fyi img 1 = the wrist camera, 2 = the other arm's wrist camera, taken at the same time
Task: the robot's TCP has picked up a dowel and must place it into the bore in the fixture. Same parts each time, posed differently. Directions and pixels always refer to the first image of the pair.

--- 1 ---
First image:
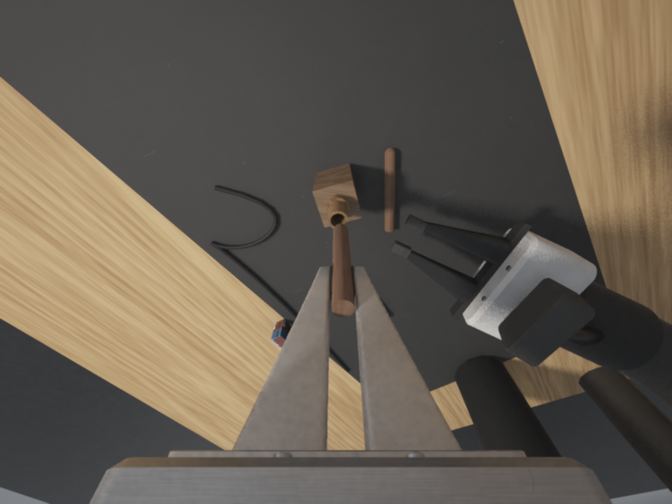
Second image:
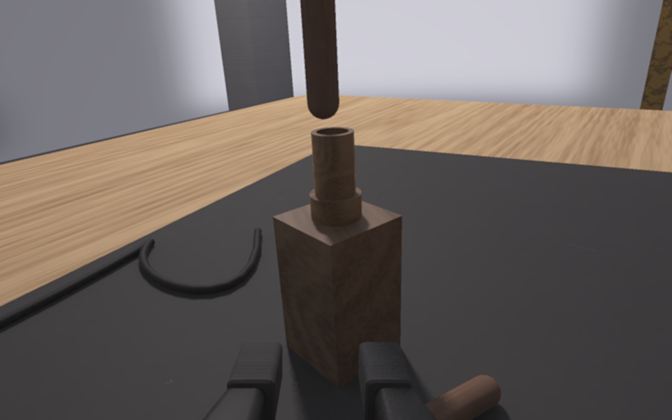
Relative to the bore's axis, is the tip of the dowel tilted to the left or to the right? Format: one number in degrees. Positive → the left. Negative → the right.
0
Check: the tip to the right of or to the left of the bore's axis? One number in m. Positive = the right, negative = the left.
0.002
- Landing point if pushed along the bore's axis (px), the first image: (340, 224)

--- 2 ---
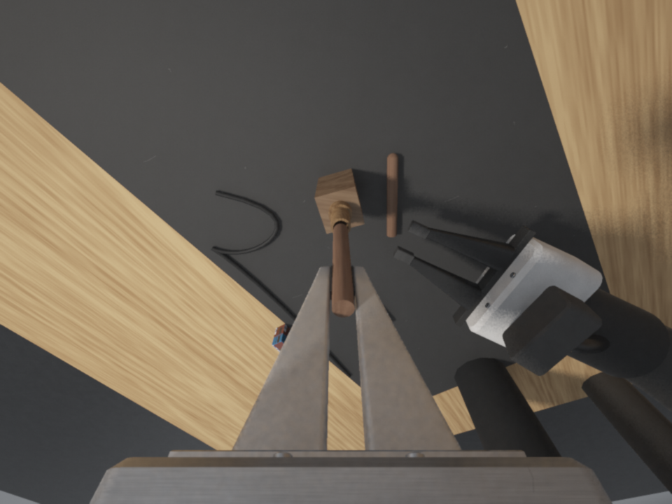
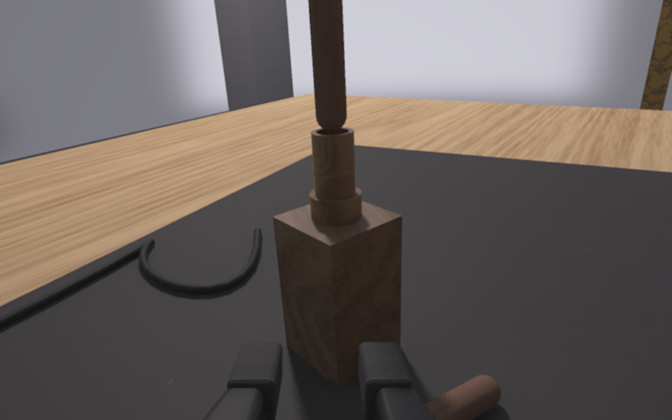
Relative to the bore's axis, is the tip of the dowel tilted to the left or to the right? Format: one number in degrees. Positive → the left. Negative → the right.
0
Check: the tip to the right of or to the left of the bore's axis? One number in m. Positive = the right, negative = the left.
0.000
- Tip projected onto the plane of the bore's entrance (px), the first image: (340, 227)

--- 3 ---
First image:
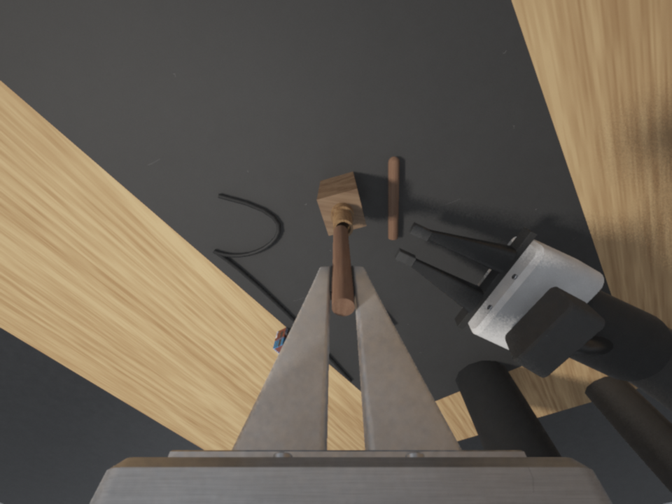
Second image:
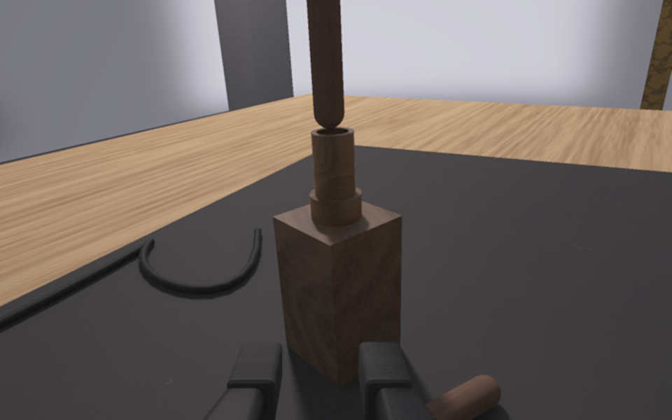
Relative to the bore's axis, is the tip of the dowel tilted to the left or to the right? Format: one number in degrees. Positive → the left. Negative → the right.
0
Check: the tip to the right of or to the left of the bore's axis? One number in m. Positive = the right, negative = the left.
-0.002
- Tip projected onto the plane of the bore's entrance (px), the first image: (340, 229)
